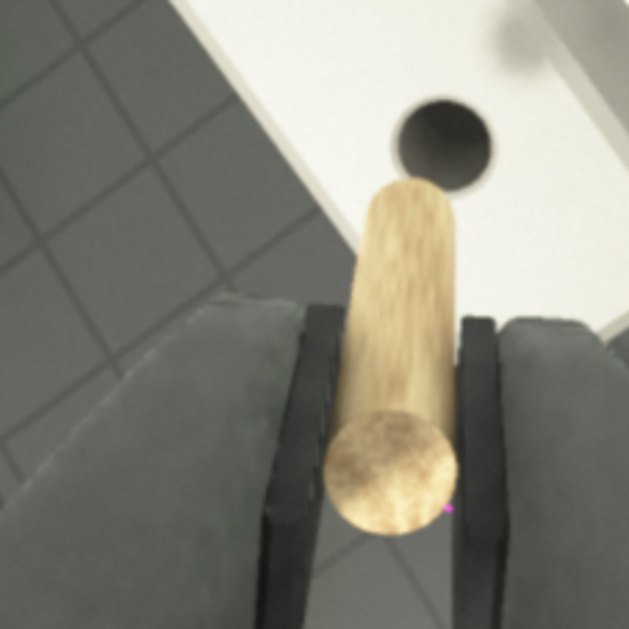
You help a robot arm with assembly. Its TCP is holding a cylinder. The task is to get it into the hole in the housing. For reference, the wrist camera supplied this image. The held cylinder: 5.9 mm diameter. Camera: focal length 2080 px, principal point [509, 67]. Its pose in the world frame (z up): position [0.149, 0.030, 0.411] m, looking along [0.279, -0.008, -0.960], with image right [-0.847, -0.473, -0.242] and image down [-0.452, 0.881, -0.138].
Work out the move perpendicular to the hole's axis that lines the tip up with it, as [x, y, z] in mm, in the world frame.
[0.0, 0.0, 0.0]
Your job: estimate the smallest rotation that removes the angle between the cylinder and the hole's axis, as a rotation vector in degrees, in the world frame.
[-2, 5, -2]
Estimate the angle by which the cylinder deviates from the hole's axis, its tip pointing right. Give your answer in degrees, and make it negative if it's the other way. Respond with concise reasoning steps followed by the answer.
Tip at [409, 222]
30 mm back along its center line: [397, 376]
If it were straight, that would be at [341, 371]
The difference has a component of 55.7 px right
At about 19.44 px/mm, that's 55.7 / 19.44 = 2.9 mm
Its back end leans asin(2.9 / 30) = 6° that way, so its tip points left
So: -6
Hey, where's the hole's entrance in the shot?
[444, 148]
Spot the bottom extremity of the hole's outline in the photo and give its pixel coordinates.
[444, 194]
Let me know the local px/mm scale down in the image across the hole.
12.9
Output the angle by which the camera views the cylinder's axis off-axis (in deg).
15°
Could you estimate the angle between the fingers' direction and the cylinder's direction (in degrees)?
0°
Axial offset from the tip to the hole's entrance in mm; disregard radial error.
Hard to tell when looking along the axis: about 18 to 35 mm. A look from the side would settle it.
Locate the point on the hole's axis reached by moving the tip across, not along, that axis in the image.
[410, 222]
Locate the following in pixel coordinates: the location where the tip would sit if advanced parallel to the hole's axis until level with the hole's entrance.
[443, 147]
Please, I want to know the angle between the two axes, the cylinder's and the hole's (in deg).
6°
